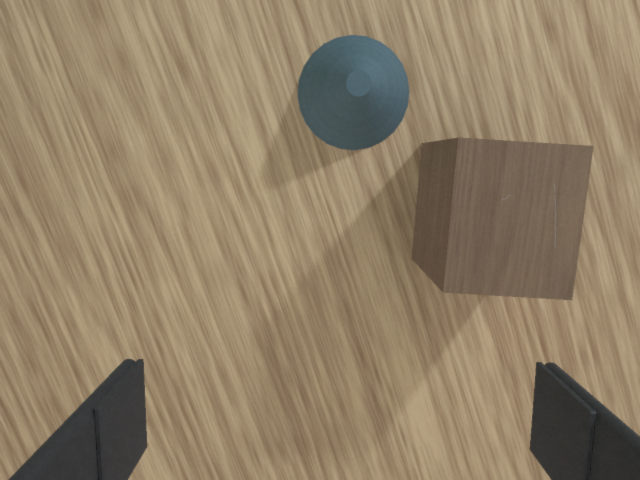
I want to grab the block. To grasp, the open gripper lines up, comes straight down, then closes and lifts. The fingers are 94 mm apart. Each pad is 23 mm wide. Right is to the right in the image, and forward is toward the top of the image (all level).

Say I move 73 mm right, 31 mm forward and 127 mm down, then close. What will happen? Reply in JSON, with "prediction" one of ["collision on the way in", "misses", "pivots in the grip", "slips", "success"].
{"prediction": "success"}

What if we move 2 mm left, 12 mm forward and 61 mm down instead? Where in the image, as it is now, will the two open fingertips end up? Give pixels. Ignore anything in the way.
[195, 291] and [459, 294]

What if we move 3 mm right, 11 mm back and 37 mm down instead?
[194, 383] and [492, 385]

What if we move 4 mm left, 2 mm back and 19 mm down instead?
[154, 379] and [492, 382]
